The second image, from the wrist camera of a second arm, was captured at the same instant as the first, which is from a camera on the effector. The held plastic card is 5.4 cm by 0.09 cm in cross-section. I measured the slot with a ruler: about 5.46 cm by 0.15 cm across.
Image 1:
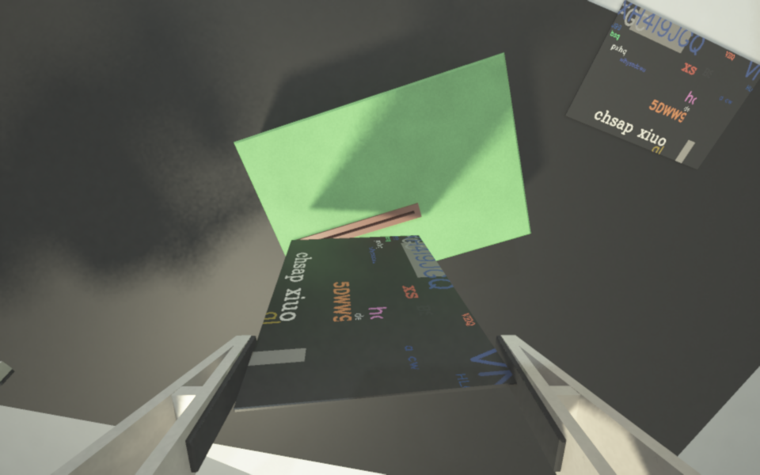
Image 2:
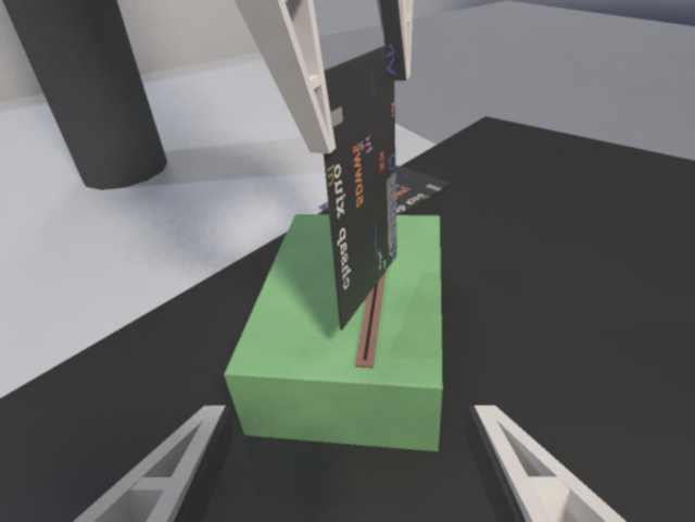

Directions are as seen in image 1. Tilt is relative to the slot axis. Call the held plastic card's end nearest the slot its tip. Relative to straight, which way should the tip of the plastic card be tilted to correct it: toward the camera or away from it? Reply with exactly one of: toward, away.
toward

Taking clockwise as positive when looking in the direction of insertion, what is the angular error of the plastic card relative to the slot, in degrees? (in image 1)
17°

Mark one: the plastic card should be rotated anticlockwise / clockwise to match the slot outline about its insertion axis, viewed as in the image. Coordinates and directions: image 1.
anticlockwise

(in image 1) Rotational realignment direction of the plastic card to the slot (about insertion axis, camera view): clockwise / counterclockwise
counterclockwise

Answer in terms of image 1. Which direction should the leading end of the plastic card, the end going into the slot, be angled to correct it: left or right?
right

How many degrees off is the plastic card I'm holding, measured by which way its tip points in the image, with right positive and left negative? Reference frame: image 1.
-4°

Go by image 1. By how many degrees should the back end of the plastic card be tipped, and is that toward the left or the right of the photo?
4°, toward the left.
